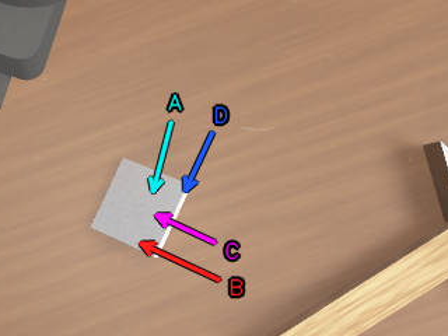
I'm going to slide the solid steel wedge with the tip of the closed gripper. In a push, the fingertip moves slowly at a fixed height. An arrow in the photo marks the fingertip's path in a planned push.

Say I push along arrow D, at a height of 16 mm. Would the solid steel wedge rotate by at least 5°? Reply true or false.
true
